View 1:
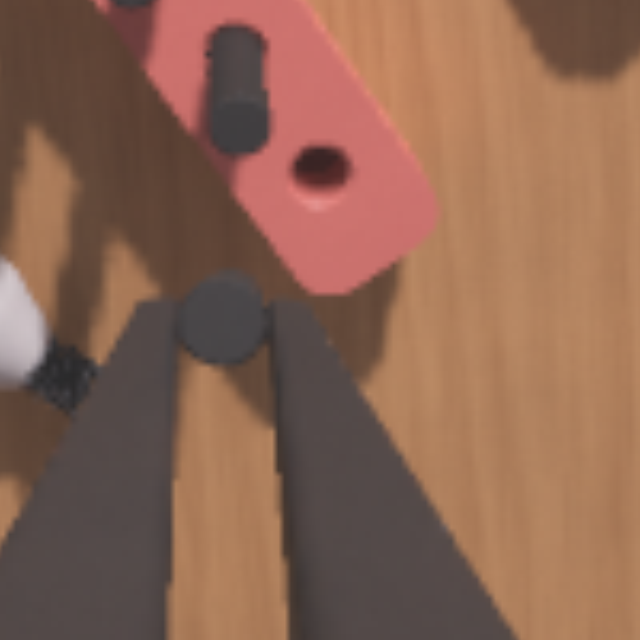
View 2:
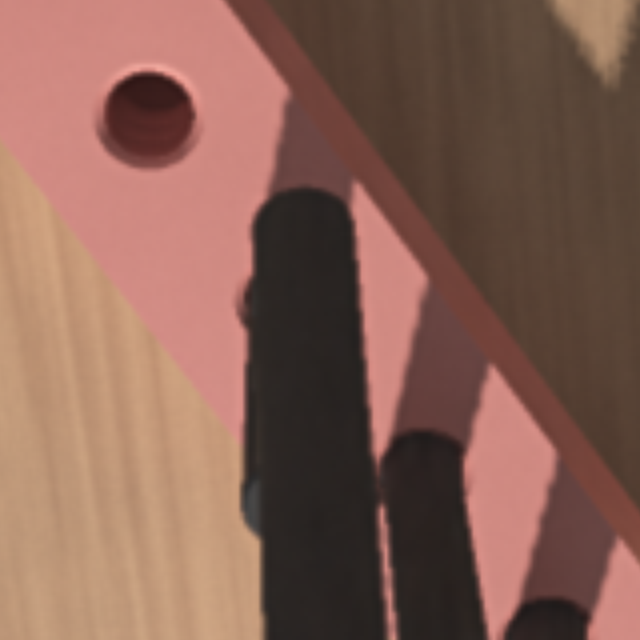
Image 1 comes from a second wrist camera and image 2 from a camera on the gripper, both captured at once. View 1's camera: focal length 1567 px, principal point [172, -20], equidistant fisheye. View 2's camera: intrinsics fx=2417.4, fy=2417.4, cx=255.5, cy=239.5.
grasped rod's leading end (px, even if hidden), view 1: [230, 300]
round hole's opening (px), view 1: [320, 175]
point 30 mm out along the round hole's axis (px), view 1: [334, 232]
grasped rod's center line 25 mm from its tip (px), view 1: [228, 307]
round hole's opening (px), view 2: [148, 117]
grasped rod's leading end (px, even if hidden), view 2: [303, 225]
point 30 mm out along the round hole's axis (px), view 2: [131, 218]
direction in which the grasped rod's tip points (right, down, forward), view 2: [-0.02, -0.62, 0.79]
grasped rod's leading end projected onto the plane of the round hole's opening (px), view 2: [298, 70]
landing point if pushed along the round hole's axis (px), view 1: [227, 203]
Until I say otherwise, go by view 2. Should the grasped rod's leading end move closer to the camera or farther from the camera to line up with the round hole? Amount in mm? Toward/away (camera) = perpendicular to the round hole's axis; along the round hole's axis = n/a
5.9 mm farther
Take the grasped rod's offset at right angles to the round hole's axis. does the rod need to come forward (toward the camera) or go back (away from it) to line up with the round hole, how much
back, 5.9 mm
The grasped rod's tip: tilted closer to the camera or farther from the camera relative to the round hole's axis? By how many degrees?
18.0° closer
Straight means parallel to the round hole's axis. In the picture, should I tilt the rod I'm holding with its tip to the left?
No
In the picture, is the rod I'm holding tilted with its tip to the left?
Yes
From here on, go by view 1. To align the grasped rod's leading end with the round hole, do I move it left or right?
right
